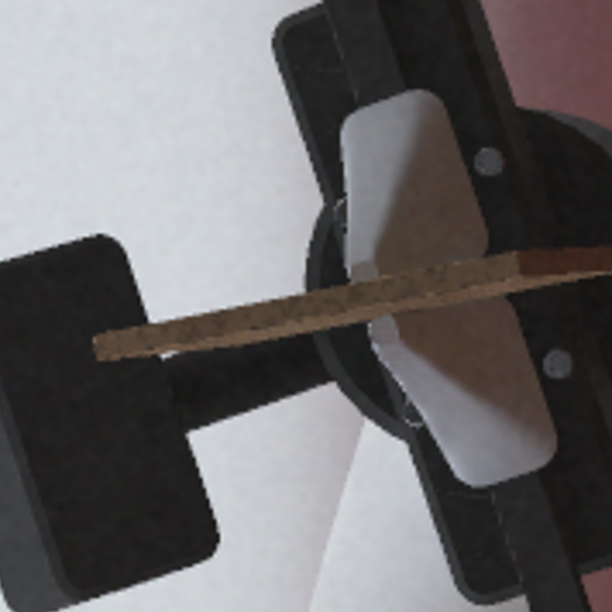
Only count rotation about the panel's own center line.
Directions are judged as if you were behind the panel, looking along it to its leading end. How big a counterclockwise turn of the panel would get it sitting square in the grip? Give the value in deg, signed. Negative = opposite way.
-8
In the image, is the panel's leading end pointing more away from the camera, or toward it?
Toward
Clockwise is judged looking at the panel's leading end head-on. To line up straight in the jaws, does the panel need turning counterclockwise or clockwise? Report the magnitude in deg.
Counterclockwise, 8°
